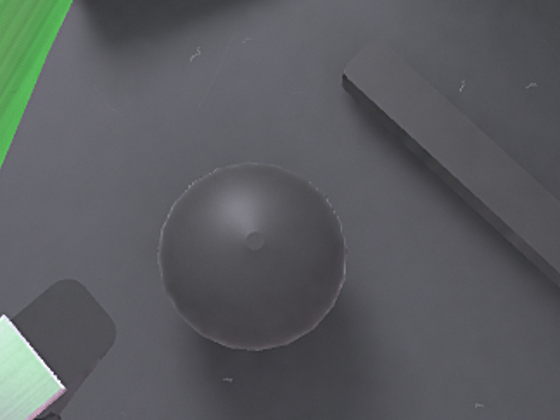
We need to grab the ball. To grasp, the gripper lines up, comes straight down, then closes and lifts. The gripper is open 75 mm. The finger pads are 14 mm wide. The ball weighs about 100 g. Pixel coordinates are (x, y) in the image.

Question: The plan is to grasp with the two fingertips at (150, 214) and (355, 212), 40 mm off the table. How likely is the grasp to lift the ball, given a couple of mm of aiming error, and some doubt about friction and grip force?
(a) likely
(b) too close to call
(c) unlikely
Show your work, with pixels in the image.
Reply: Way in: clear.
The fingers overlap it by 27 mm from their tips.
Width at the pads: 64 mm
Once gripped, the pads press on it about 15° from head-on.
Weight: about 100 g
Center of mass: (252, 255), 15 mm horizontally from the middle of where it's gripped
The pads can hold that.
Answer: a
